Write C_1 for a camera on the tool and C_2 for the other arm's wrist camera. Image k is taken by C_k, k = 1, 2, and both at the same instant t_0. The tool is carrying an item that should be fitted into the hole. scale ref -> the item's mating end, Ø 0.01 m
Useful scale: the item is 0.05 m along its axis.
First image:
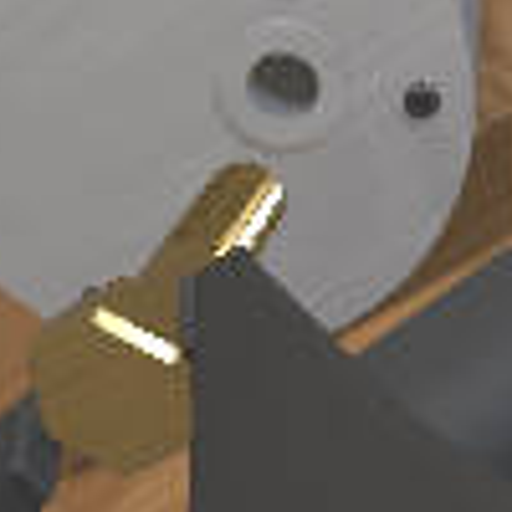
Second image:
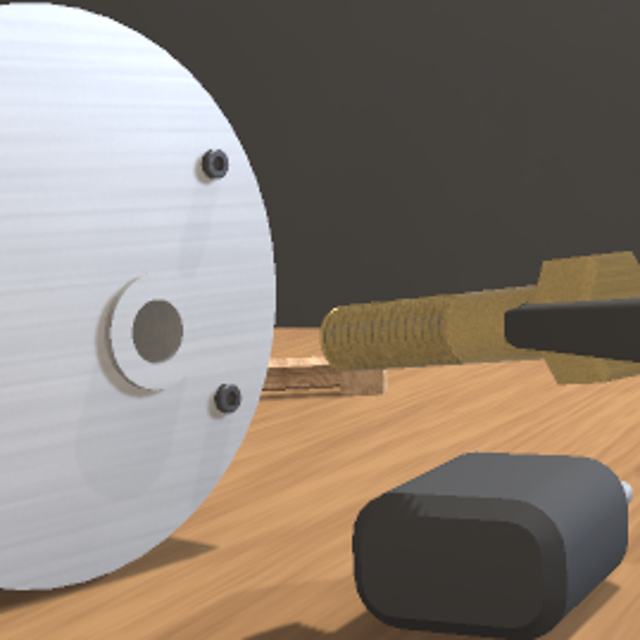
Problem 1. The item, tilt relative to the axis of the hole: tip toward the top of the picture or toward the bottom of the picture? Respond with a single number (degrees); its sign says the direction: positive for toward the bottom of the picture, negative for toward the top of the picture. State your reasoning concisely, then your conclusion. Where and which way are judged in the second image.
Tip at (342, 339)
20 mm back along its center line: (442, 330)
If it were straight, that would be at (447, 344)
The difference has a component of 13.3 px toward the top of the picture
At about 7.21 px/mm, that's 13.3 / 7.21 = 1.8 mm
Its back end leans asin(1.8 / 20) = 5° that way, so its tip points toward the bottom of the picture
=> 5
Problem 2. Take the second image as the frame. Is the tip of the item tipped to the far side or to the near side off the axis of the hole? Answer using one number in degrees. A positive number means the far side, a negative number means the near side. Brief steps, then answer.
Tip at (342, 339)
20 mm back along its center line: (442, 330)
If it were straight, that would be at (447, 344)
The difference has a component of 5.5 px to the near side
At about 4.58 px/mm, that's 5.5 / 4.58 = 1.2 mm
Its back end leans asin(1.2 / 20) = 3° that way, so its tip points to the far side
=> 3
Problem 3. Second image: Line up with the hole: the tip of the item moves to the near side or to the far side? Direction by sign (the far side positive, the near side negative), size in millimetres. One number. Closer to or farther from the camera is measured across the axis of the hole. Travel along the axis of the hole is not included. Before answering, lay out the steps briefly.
The second image: tip at (342, 339), hole at (158, 331)
The first image: tip at (247, 197), hole at (282, 86)
Let g be the gap along the axis, d the offset away from the second image's camera, and s the offset downward in the second image
s ≈ -0.3 mm
In the second image it looks 26.9 mm out along the axis: 0.63 g + 0.77 d = 26.9
In the first image it looks 14.2 mm out along the axis: 0.38 g - 0.69 d + 0.62 s = 14.2
Solving: g = 40.8 mm, d = 1.6 mm
=> -1.6
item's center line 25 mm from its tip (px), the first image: (187, 283)
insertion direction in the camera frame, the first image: [0.22, -0.40, 0.89]
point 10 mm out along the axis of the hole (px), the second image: (197, 333)
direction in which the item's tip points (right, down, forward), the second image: [-0.71, 0.07, 0.70]
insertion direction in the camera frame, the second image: [-0.75, -0.02, 0.66]
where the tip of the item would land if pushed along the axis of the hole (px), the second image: (165, 330)
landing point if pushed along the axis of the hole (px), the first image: (291, 80)
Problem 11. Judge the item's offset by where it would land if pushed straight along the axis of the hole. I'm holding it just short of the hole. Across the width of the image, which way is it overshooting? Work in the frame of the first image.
To the right.
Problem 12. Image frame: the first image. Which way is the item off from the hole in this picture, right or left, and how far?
Right, 0.8 mm
